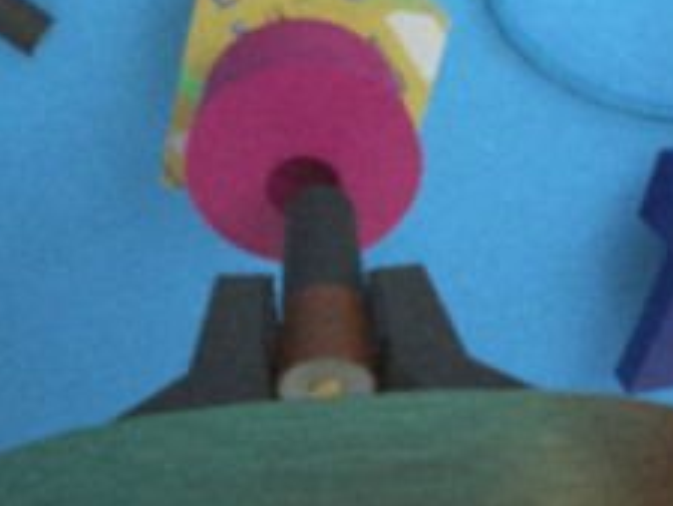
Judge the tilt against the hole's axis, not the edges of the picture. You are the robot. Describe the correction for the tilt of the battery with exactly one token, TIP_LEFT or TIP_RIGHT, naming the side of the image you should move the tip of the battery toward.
TIP_LEFT
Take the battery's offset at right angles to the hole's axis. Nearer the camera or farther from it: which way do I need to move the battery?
Nearer the camera.
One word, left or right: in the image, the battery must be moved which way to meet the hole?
left
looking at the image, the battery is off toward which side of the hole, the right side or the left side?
the right side
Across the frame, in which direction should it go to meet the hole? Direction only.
left
